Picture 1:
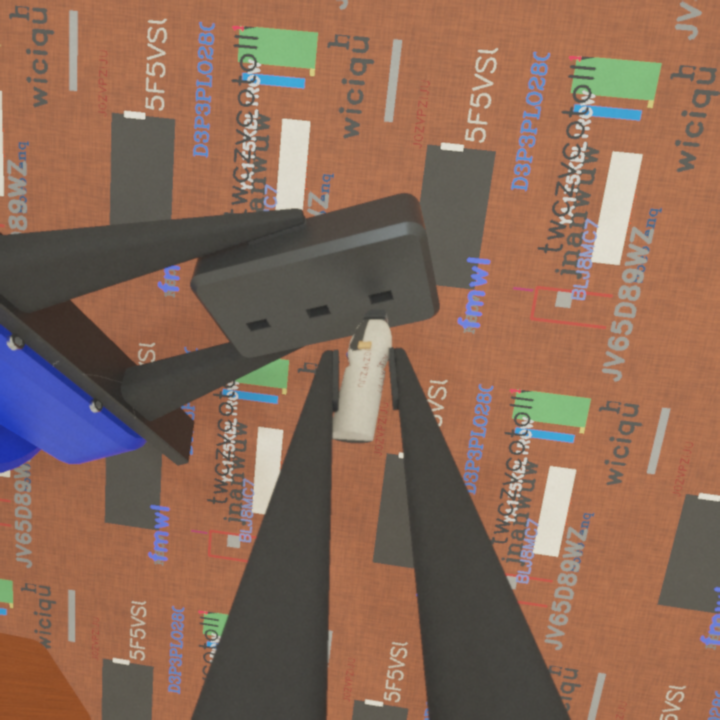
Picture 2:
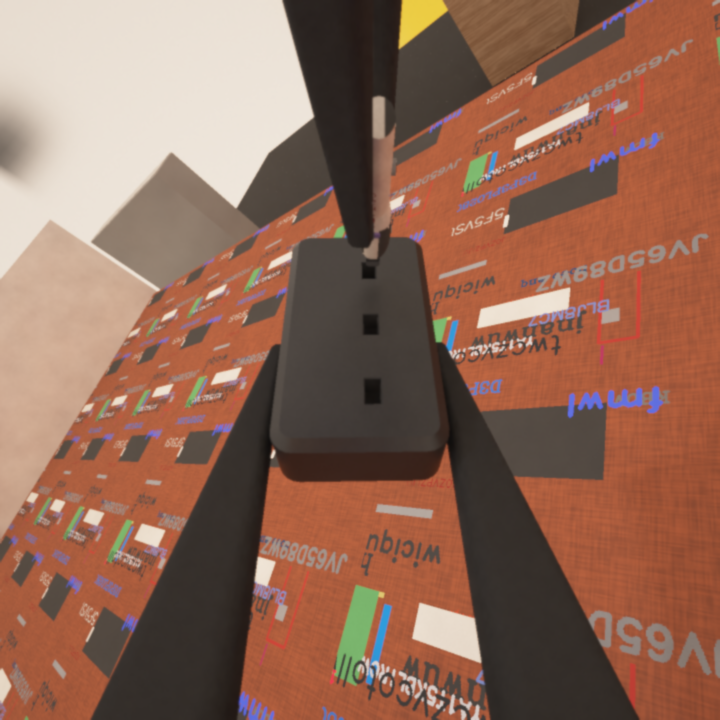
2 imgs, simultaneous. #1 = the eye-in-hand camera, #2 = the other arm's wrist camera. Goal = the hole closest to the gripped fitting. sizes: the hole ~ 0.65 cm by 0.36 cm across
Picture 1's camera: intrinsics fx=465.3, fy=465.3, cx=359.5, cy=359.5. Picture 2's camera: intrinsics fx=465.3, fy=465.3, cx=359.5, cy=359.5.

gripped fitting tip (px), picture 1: x=377, y=312
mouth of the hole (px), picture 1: x=381, y=297
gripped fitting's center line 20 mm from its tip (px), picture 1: x=365, y=368
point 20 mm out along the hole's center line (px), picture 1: x=386, y=349
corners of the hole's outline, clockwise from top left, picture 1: x=368, y=295, x=390, y=290, x=393, y=299, x=371, y=304
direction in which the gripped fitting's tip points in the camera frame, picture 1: [0.18, -0.79, 0.58]
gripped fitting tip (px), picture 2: x=372, y=259
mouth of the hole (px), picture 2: x=368, y=270
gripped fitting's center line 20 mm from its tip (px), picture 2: x=375, y=201
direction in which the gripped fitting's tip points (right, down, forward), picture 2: [0.00, 0.43, 0.90]
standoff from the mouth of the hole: 4.7 mm
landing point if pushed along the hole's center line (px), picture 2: x=372, y=274
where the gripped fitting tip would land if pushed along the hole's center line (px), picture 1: x=376, y=300

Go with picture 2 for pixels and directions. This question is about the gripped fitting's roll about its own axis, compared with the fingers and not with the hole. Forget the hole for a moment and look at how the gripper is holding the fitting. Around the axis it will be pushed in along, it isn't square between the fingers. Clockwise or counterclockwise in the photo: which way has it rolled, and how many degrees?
counterclockwise, 12 degrees

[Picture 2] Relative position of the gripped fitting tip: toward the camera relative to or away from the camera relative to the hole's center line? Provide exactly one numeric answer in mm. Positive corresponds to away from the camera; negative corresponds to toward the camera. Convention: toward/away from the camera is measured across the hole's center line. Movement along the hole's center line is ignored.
-1.5

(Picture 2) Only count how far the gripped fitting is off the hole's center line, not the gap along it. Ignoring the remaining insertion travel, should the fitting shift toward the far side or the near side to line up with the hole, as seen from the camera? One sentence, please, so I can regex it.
It should shift toward the far side.

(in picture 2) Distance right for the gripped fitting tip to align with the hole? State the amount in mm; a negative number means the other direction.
-0.9

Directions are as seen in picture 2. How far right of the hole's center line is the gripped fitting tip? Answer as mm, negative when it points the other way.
0.9

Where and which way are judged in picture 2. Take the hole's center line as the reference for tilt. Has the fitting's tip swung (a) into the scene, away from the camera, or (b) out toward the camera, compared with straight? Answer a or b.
a

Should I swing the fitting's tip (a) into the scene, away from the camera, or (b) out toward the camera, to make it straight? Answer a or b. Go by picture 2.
b

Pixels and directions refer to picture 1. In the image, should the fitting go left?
No

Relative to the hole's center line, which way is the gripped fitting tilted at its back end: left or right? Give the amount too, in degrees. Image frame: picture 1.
13 degrees left

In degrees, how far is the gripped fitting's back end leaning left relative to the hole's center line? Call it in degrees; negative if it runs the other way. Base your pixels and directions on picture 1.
13
